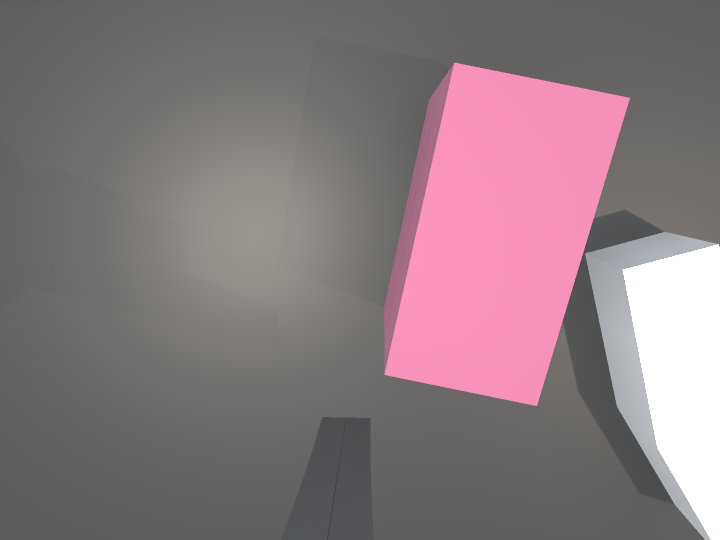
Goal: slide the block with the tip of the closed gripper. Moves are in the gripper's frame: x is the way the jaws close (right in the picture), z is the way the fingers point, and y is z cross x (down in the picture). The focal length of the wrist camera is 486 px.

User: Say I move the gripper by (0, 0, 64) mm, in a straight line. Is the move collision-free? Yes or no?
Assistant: No

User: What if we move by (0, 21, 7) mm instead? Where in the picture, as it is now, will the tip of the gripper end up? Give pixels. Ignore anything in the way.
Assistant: (349, 484)

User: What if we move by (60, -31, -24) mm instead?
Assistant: (611, 371)

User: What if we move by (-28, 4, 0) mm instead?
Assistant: (250, 446)

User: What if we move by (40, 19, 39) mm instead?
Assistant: (465, 427)

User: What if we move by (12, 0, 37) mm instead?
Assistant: (387, 380)

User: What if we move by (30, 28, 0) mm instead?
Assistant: (449, 522)
